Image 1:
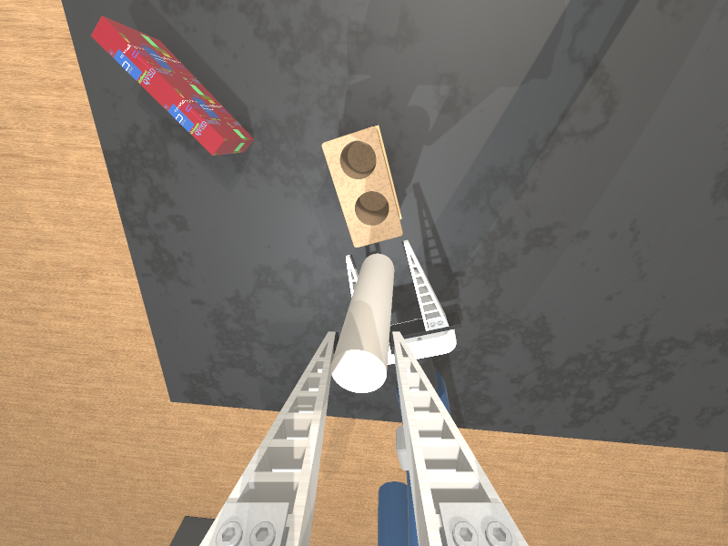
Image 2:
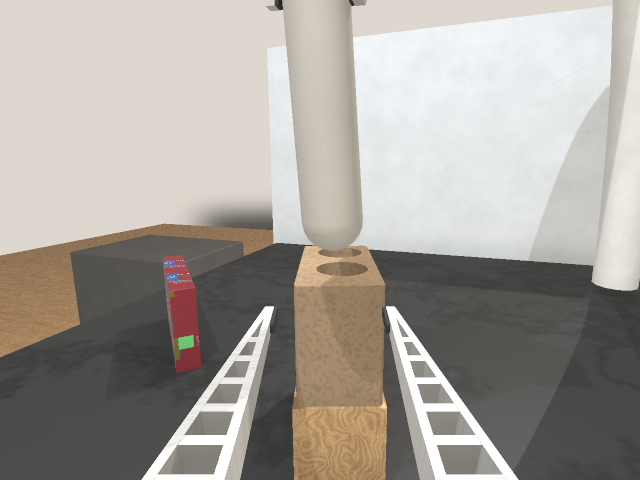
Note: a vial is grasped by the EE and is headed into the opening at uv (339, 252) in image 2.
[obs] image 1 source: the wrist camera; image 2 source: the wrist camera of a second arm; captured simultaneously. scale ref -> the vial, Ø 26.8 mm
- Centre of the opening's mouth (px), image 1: (358, 160)
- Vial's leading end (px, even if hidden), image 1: (378, 263)
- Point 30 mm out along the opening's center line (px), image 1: (354, 163)
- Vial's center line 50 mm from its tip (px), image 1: (373, 292)
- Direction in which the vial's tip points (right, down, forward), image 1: [0.12, -0.43, 0.89]
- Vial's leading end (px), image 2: (334, 249)
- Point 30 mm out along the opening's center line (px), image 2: (339, 207)
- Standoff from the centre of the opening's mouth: 20.8 mm
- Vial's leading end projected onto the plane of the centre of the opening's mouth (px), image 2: (334, 293)
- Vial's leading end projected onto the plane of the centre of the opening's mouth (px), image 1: (379, 254)
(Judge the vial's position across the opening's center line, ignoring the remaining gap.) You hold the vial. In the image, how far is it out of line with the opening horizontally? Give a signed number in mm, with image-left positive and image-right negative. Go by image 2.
+2.9 mm
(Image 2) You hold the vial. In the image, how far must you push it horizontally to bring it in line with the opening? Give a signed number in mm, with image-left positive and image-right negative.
-2.9 mm
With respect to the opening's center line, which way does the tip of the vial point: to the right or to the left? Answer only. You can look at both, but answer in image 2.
Right
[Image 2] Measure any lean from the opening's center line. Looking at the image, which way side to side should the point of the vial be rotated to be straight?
Left
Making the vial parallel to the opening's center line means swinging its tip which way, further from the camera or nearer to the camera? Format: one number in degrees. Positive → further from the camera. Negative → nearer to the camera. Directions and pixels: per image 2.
-1
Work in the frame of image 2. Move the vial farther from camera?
Yes
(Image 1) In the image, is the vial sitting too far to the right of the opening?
Yes
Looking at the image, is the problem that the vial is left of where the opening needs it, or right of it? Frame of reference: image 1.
It's right of it.
